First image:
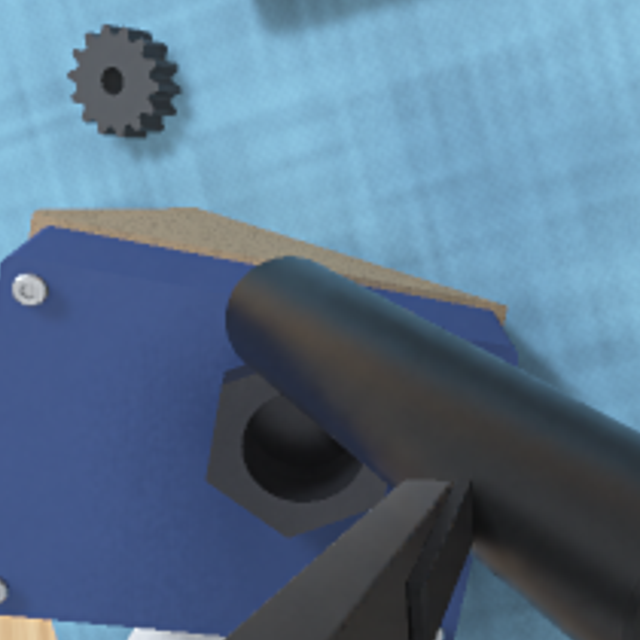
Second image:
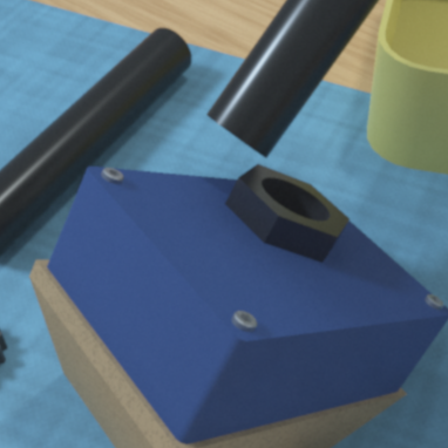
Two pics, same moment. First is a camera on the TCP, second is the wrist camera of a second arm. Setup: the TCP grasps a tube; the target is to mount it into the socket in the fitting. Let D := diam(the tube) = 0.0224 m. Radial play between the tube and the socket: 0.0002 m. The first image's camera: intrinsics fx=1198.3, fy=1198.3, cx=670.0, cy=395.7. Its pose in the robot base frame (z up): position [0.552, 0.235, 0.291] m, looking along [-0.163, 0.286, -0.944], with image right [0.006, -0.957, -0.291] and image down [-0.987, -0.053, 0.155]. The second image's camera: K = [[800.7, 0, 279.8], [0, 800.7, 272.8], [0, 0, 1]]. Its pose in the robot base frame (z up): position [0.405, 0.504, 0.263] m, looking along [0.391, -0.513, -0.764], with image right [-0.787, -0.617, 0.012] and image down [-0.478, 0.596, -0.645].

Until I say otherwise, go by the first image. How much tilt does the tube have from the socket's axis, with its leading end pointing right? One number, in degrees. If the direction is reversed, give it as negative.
-19

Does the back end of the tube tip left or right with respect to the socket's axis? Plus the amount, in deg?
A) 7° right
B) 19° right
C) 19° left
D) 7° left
B

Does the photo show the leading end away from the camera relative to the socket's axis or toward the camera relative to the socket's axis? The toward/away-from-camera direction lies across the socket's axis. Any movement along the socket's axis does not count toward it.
toward

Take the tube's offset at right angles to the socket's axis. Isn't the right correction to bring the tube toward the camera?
No
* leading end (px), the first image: [289, 317]
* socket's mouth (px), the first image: [304, 446]
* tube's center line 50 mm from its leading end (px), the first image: [395, 389]
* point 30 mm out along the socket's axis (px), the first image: [302, 506]
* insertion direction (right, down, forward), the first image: [-0.27, -0.29, 0.92]
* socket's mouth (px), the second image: [296, 198]
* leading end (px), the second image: [236, 136]
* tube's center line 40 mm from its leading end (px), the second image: [314, 25]
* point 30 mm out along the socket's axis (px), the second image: [345, 110]
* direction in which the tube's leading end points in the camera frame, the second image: [-0.59, 0.80, 0.12]
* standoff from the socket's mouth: 4.9 mm
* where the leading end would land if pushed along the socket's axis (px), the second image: [229, 150]
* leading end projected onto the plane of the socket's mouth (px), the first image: [289, 311]
